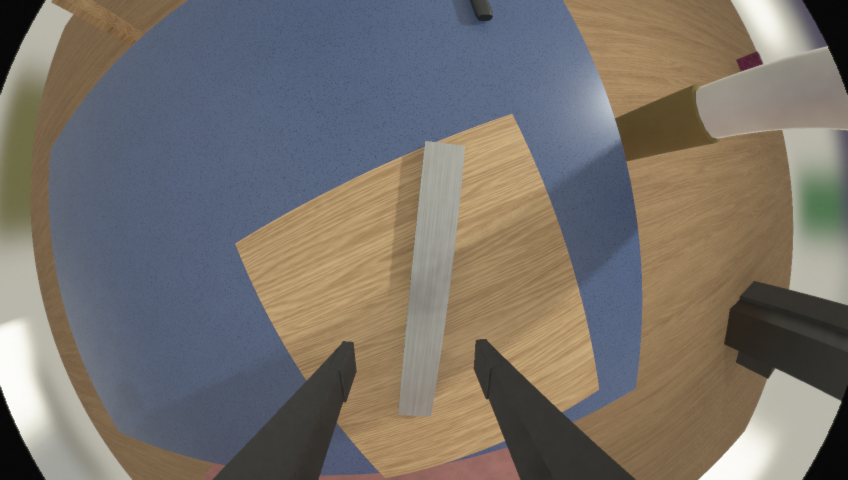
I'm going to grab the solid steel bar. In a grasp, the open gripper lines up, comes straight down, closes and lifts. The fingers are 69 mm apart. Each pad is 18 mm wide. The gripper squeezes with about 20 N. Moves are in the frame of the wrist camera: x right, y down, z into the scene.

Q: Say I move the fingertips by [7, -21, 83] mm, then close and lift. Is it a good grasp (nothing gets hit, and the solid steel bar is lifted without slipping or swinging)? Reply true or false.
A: true

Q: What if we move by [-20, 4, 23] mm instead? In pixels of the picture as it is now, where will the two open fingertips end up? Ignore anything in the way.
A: [334, 346] and [437, 347]

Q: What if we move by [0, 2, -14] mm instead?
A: [349, 369] and [478, 367]
